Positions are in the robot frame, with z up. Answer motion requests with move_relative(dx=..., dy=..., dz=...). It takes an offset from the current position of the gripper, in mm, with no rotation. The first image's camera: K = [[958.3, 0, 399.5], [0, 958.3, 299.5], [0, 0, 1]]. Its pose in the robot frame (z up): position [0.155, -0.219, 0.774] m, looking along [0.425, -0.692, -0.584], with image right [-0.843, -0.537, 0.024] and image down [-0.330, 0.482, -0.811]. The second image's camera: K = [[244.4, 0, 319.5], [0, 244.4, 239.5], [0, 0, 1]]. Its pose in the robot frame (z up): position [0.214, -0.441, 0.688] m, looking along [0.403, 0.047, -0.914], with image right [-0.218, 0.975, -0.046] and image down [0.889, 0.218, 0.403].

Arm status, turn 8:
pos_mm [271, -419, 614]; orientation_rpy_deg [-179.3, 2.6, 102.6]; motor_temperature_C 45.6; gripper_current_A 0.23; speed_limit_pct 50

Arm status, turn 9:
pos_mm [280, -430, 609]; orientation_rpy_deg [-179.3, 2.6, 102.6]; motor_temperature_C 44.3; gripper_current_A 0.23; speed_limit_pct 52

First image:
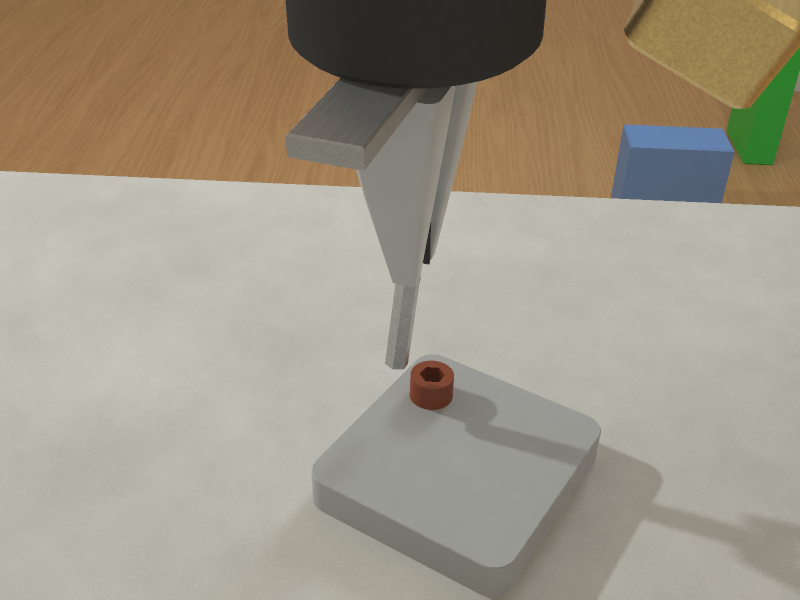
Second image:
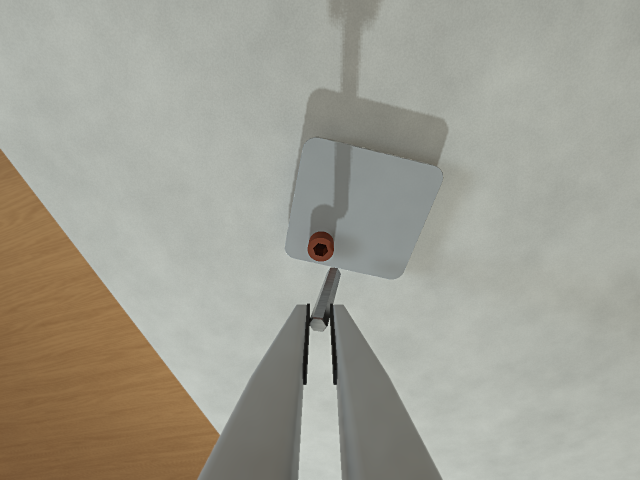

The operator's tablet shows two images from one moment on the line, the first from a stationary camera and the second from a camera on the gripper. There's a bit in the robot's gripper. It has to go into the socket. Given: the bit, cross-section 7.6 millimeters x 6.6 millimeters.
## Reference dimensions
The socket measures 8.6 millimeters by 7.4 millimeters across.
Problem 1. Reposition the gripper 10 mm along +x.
move_relative(dx=10, dy=0, dz=0)

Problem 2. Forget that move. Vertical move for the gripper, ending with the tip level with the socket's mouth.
move_relative(dx=0, dy=0, dz=-7)

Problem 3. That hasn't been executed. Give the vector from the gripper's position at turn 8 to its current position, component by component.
[9, -11, -5]

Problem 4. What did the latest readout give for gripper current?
0.23 A
